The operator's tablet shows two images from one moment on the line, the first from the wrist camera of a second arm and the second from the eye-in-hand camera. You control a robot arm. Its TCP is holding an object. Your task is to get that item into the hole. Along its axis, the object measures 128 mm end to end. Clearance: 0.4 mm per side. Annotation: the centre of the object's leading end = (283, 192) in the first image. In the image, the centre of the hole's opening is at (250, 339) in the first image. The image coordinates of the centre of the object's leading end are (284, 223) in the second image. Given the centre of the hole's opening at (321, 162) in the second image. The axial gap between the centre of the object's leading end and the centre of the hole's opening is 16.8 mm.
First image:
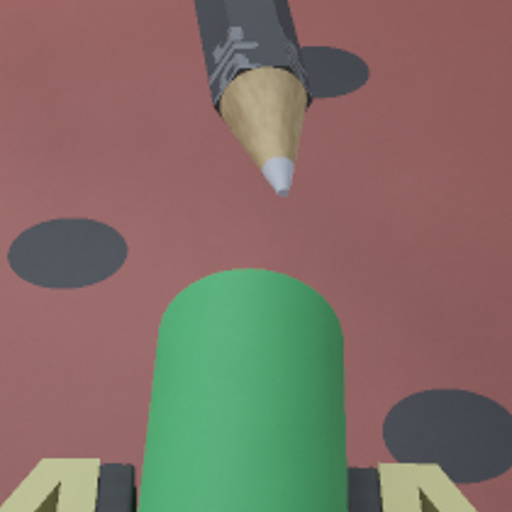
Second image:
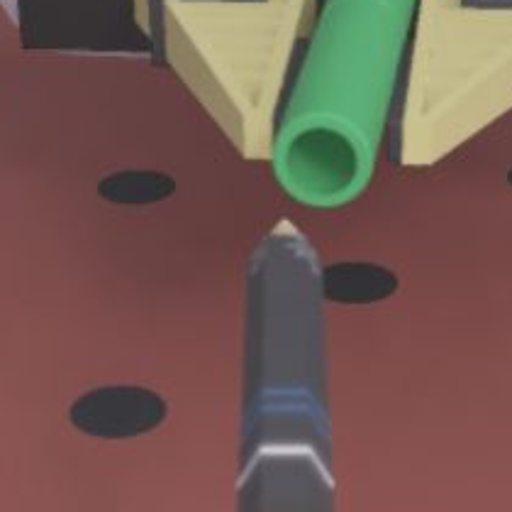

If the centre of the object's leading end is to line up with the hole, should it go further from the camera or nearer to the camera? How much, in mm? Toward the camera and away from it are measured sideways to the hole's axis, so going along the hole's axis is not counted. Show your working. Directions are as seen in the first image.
The first image: leading end at (283, 192), hole at (250, 339)
The second image: leading end at (284, 223), hole at (321, 162)
Let g be the gap along the axis, d the offset away from the first image's camera, and s the offset to the right in the first image
s ≈ 1.9 mm
In the first image it looks 10.9 mm out along the axis: 0.63 g - 0.77 d + 0.01 s = 10.9
In the second image it looks 7.6 mm out along the axis: 0.44 g + 0.86 d + 0.26 s = 7.6
Solving: g = 16.8 mm, d = -0.4 mm
=> Further, 0.4 mm

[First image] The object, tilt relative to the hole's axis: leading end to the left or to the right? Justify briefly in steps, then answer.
Leading end at (283, 192)
20 mm back along its center line: (250, 43)
If it were straight, that would be at (286, 58)
The difference has a component of 36.8 px to the left
At about 11.99 px/mm, that's 36.8 / 11.99 = 3.1 mm
Its rear end leans asin(3.1 / 20) = 9° that way, so its leading end points to the right
=> Right

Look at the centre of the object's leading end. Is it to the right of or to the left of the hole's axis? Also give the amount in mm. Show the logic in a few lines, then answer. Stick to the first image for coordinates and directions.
Leading end at (283, 192), hole at (250, 339)
Gap along the axis ≈ 16.8 mm
Pushed straight in, it lands at (280, 336)
Its miss has a component of 29.6 px to the right
Scale that way ≈ 15.18 px/mm
Offset = 29.6 / 15.18 = 1.9 mm
=> Right, 1.9 mm

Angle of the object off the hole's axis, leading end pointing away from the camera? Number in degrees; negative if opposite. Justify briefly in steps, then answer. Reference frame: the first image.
Leading end at (283, 192)
20 mm back along its center line: (250, 43)
If it were straight, that would be at (286, 58)
The difference has a component of 16.2 px nearer to the camera
At about 10.43 px/mm, that's 16.2 / 10.43 = 1.6 mm
Its rear end leans asin(1.6 / 20) = 5° that way, so its leading end points further from the camera
=> 5
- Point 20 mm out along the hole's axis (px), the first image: (258, 171)
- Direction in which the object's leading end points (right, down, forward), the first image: [0.08, 0.61, -0.79]
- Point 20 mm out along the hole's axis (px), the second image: (297, 239)
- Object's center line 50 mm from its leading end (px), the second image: (285, 441)
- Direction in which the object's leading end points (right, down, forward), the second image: [0.01, -0.56, 0.83]
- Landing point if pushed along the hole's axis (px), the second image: (305, 159)
